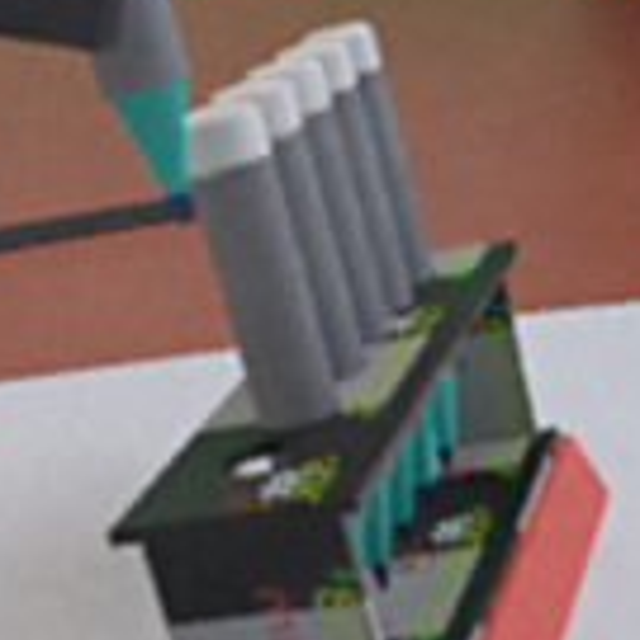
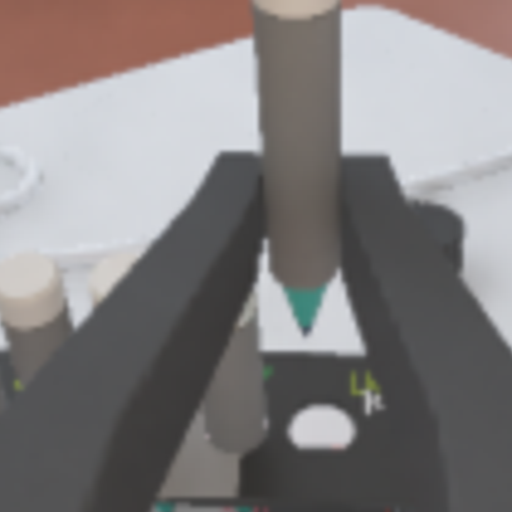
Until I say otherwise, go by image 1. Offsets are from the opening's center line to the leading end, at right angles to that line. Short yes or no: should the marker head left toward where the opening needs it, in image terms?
No
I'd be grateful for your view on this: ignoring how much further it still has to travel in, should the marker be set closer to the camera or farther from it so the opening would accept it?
closer
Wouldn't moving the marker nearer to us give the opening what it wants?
Yes
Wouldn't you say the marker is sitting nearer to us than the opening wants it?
No
